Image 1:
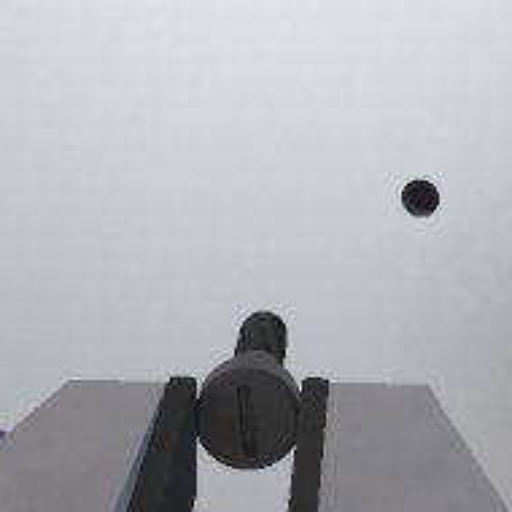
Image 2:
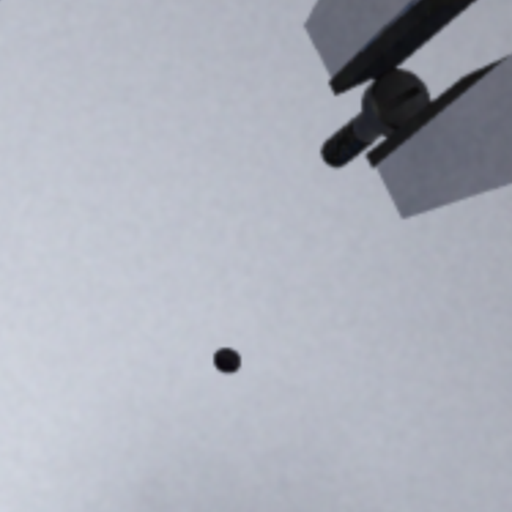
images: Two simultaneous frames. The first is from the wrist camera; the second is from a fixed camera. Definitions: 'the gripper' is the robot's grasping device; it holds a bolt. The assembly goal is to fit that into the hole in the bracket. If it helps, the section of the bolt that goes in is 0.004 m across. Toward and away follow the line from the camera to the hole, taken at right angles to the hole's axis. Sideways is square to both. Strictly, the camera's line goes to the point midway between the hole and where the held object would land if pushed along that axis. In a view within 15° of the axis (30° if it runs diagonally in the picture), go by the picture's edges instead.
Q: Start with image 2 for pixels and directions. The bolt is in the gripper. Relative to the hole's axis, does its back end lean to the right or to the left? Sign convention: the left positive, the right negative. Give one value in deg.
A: -9

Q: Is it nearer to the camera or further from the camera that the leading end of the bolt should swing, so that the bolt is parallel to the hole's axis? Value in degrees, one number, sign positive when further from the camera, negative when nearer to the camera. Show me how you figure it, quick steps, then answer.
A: Leading end at [335, 153]
20 mm back along its center line: [392, 106]
If it were straight, that would be at [378, 75]
The difference has a component of 18.3 px nearer to the camera
At about 7.2 px/mm, that's 18.3 / 7.2 = 2.5 mm
Its back end leans asin(2.5 / 20) = 7° that way, so its leading end points further from the camera
Answer: -7
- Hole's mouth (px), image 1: [420, 198]
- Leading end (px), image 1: [263, 333]
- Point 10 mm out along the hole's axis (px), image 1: [402, 215]
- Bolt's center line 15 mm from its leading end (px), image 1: [253, 387]
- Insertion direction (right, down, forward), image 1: [0.19, -0.18, 0.96]
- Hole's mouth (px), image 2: [227, 360]
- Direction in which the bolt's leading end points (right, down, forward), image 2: [-0.33, 0.14, 0.93]
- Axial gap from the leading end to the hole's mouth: 63.0 mm
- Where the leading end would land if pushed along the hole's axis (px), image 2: [224, 353]
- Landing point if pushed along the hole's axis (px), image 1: [410, 196]
